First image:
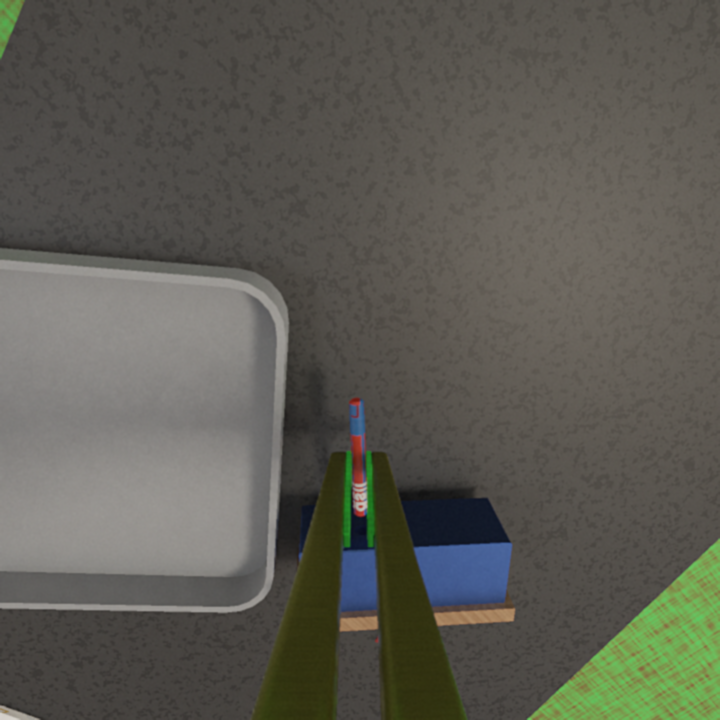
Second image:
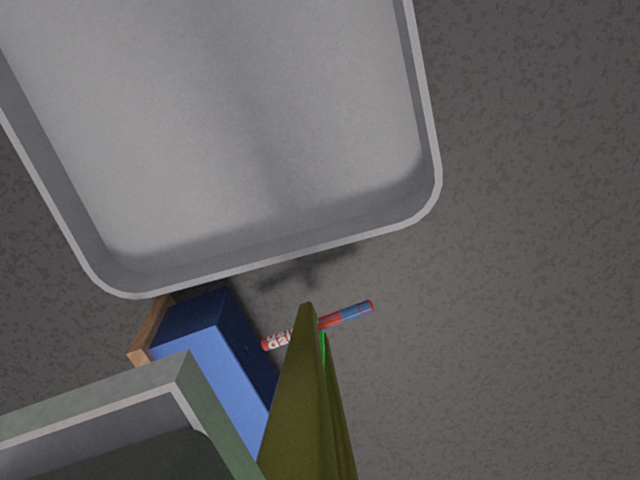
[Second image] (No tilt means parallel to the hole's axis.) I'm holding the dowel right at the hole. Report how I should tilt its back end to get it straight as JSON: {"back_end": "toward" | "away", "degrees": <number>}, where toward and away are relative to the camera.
{"back_end": "away", "degrees": 2}

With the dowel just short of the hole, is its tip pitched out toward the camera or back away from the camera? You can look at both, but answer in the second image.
Back away from the camera

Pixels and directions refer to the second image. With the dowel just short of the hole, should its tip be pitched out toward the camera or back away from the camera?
Out toward the camera

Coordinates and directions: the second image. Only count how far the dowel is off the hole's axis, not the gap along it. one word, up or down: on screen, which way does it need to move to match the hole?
down

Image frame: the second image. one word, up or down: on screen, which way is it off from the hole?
up
